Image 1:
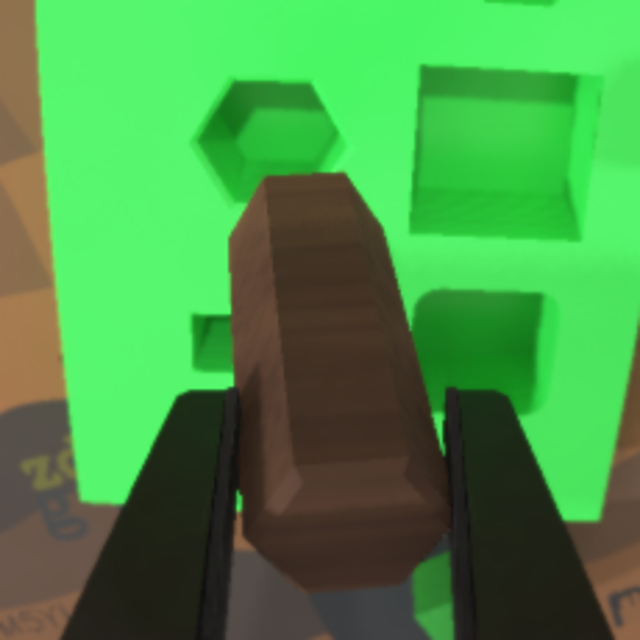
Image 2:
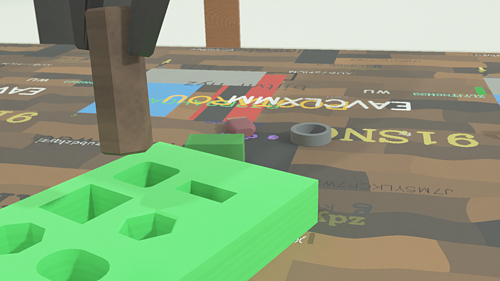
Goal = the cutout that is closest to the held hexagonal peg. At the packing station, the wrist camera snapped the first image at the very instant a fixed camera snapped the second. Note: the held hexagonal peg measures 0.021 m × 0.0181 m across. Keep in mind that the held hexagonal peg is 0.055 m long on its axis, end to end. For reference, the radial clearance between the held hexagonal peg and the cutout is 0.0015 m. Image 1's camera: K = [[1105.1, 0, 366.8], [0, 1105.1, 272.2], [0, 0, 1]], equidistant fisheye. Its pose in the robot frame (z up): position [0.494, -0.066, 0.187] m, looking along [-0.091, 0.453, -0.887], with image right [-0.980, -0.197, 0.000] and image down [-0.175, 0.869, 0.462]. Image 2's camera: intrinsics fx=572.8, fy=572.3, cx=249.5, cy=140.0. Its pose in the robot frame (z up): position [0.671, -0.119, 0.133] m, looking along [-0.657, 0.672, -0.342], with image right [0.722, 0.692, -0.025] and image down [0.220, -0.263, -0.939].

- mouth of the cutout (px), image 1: [271, 146]
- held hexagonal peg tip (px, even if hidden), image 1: [305, 228]
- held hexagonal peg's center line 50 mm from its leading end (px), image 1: [347, 499]
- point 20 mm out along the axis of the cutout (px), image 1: [260, 196]
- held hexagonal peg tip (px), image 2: [127, 151]
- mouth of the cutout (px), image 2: [147, 224]
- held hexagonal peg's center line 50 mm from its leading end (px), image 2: [114, 21]
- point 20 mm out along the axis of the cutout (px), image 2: [143, 179]
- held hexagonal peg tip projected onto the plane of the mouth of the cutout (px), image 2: [135, 219]
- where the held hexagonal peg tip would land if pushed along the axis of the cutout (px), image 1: [315, 146]
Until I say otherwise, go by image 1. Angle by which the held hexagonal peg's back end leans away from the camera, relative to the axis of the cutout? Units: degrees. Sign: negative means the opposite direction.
6
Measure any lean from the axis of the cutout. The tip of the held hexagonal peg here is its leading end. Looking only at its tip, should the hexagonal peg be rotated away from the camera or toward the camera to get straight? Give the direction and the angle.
Away from the camera, 6°
